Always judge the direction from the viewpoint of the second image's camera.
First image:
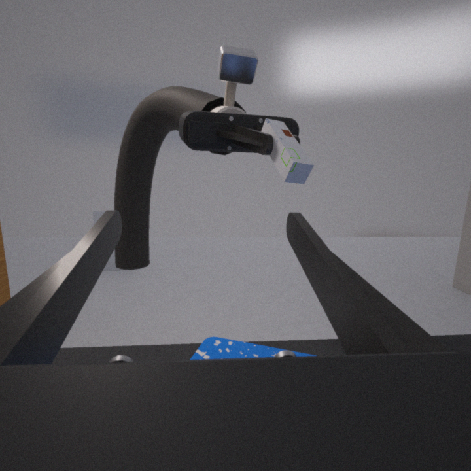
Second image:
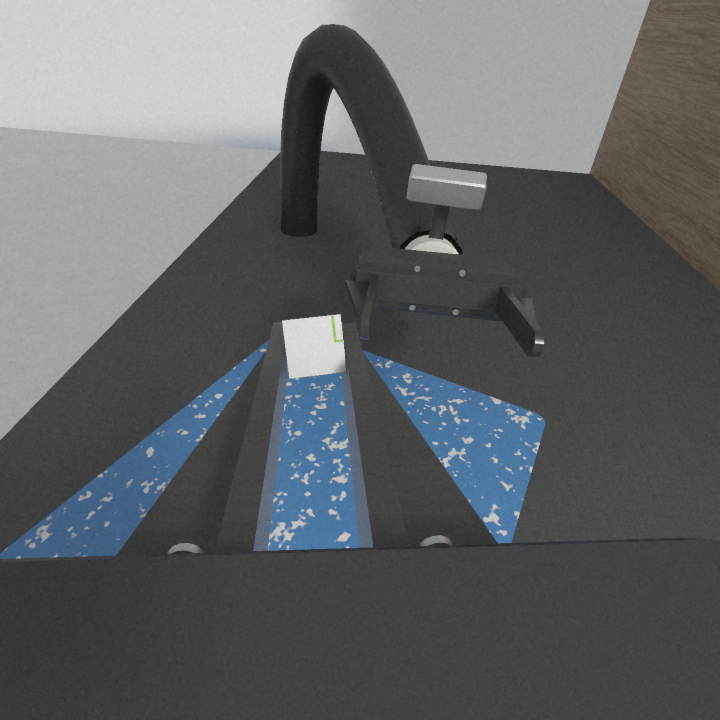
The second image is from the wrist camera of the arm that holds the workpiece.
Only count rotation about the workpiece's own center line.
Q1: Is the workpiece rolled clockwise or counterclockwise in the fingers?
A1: Counterclockwise
